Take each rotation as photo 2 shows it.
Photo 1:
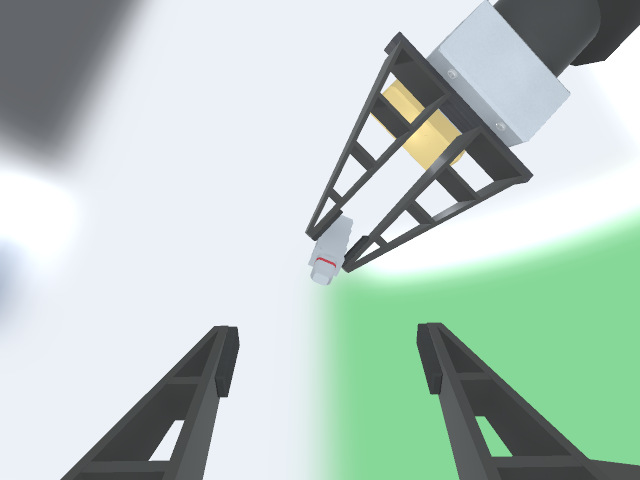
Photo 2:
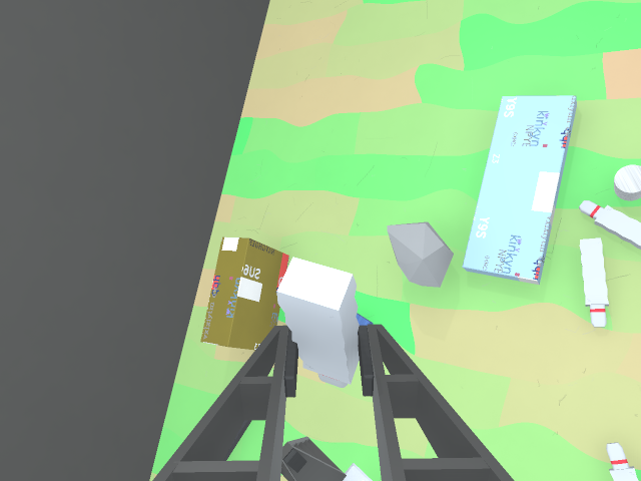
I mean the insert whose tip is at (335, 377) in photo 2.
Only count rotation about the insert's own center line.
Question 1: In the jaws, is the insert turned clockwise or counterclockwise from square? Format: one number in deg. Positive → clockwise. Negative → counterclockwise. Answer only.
+21
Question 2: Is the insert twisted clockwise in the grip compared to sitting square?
Yes
